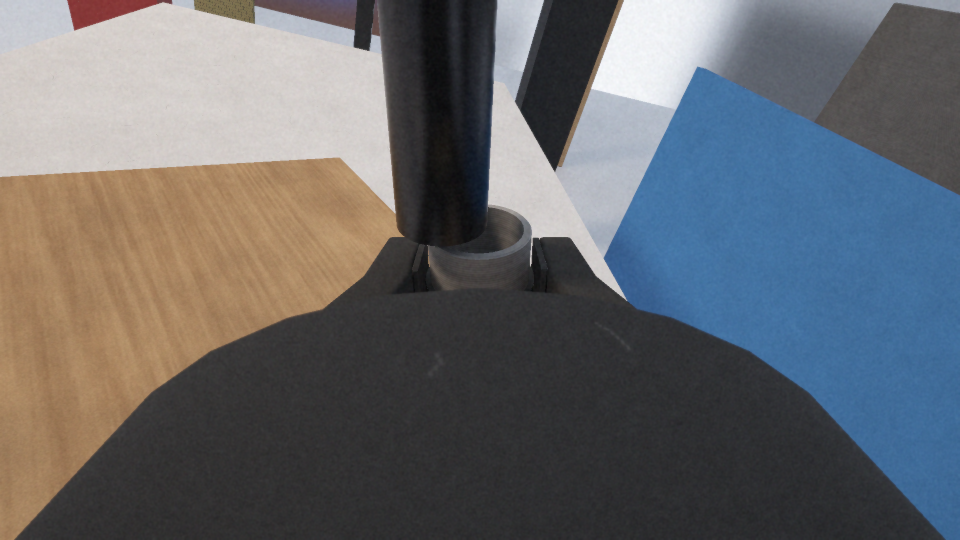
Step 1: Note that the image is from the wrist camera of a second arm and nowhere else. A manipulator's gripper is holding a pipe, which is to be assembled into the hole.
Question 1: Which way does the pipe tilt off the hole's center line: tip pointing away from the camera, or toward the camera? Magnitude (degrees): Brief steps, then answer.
If it were straight, the pipe would be seen about 60° from end-on
It's seen about 60° from end-on
Its rear end leans 60 - 60 = 0°
Final answer: 0°
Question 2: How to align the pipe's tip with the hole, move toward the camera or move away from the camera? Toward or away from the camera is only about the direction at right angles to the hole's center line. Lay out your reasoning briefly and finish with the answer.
Tip at (442, 221), hole at (479, 228)
Gap along the axis ≈ 4.0 mm
Pushed straight in, it lands at (443, 235)
Its miss has a component of 6.1 px toward the camera
Scale that way ≈ 2.12 px/mm
Offset = 6.1 / 2.12 = 2.9 mm
Final answer: Away
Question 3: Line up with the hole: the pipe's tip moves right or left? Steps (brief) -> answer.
Tip at (442, 221), hole at (479, 228)
Gap along the axis ≈ 4.0 mm
Pushed straight in, it lands at (443, 235)
Its miss has a component of 36.6 px left
Scale that way ≈ 4.04 px/mm
Offset = 36.6 / 4.04 = 9.1 mm
Final answer: Right
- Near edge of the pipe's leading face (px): (441, 246)
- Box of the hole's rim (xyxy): [434, 206, 523, 253]
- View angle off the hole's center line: 59°
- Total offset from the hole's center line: 9.5 mm
